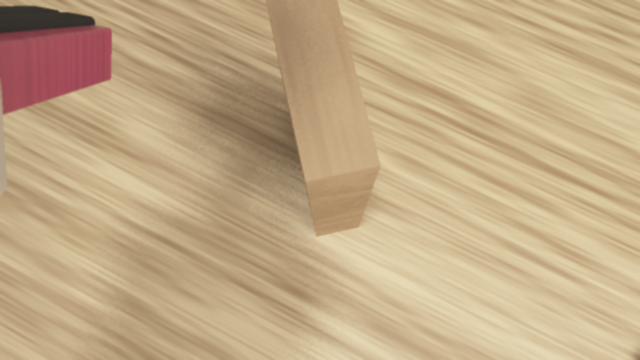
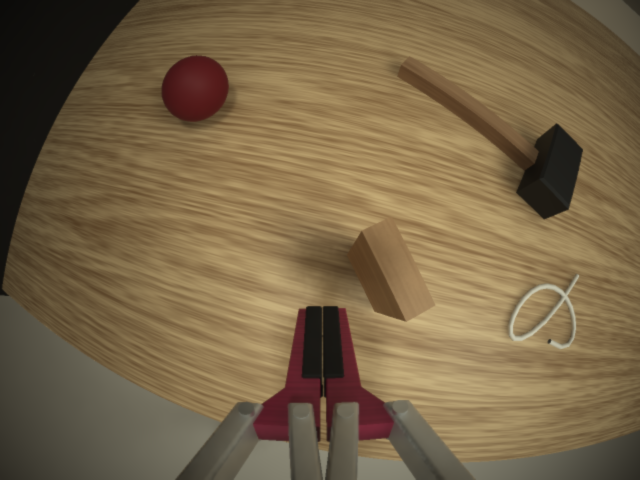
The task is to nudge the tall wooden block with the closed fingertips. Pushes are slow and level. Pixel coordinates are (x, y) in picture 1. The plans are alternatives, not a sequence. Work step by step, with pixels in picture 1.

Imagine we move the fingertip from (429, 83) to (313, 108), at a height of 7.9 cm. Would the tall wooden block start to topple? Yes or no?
Center of mass: (322, 136)
The push is 7.9 cm up, and the edge of the base is 1.0 cm past the center of mass.
Tipping takes table friction over about 0.1, and most tables have more.
Answer: Yes

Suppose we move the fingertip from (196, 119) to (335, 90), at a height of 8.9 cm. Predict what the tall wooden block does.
Center of mass: (322, 136)
The push is 8.9 cm up, and the edge of the base is 1.0 cm past the center of mass.
Tipping takes table friction over about 0.1, and most tables have more.
Answer: It starts to tip over.

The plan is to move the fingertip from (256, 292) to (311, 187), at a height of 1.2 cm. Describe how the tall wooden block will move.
Center of mass: (322, 136)
The line of the push goes through the center of mass.
The fingertip meets that side 50° from head-on, so it slides along it, and the force ends up right of the center of mass.
That turns it counterclockwise.
Answer: It slides, and turns counterclockwise by about 25° (seen from above).

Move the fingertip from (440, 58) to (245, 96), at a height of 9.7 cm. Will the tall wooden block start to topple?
Center of mass: (322, 136)
The push is 9.7 cm up, and the edge of the base is 1.0 cm past the center of mass.
Tipping takes table friction over about 0.1, and most tables have more.
Answer: Yes.
